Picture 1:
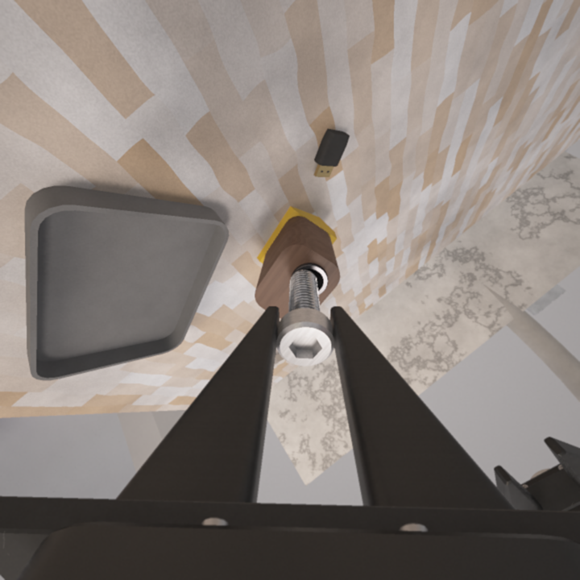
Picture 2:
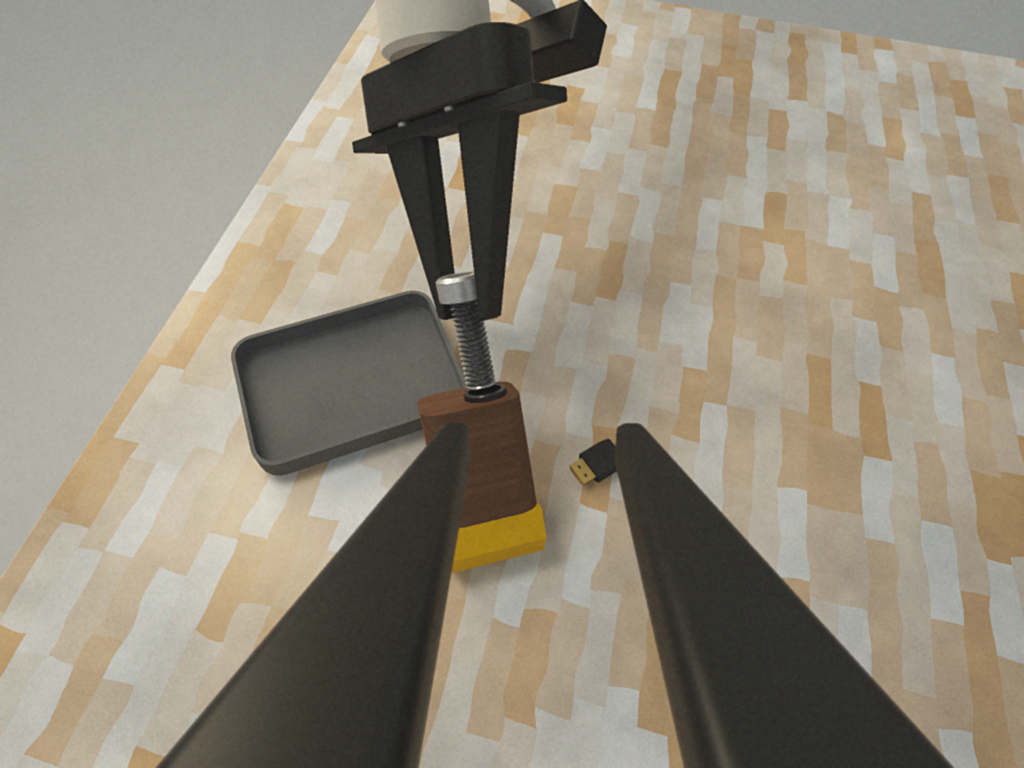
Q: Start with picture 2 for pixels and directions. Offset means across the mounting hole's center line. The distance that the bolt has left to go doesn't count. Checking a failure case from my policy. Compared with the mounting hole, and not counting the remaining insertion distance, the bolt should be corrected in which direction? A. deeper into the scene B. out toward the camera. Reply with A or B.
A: B
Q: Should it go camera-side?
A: Yes.
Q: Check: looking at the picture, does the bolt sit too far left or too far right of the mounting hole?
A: Too far left
